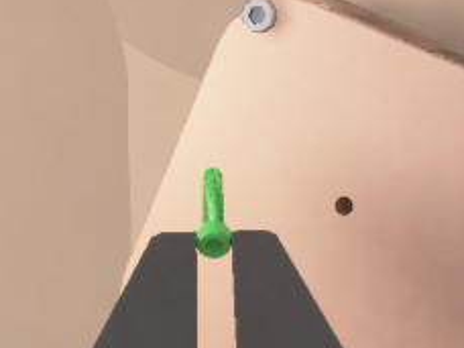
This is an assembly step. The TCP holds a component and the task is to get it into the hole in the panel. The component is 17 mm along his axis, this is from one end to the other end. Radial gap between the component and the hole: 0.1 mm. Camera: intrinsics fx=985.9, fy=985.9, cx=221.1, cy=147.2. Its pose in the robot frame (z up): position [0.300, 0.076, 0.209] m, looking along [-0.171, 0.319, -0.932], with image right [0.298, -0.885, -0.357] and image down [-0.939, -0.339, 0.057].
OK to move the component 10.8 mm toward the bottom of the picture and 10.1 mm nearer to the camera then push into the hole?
No. Swing the component's rear end 32.6° toward the top of the picture and 11.4° further from the camera, pivoting on its tip. Then make that move, and guide it straight in.
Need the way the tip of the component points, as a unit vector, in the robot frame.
[0.32, 0.46, -0.83]
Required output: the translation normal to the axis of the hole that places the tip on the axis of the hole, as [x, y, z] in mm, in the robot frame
[-2.3, -14.6, 0.0]
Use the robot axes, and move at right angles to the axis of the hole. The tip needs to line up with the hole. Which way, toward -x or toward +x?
-x
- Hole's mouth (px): (343, 205)
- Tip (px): (212, 175)
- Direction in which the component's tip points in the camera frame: [-0.02, -0.51, 0.86]
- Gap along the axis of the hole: 26.3 mm
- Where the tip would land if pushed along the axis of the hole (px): (269, 162)
